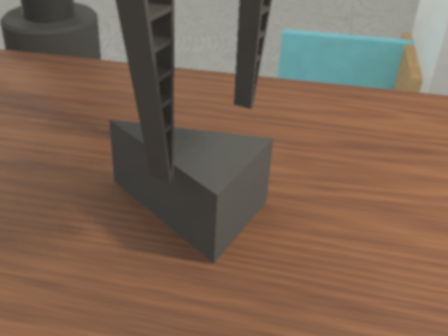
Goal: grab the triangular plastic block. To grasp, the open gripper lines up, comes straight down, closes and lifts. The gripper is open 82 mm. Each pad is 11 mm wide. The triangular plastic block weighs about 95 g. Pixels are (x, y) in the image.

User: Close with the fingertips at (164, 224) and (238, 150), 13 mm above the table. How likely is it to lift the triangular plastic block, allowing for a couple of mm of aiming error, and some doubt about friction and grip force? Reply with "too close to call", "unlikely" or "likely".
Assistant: likely
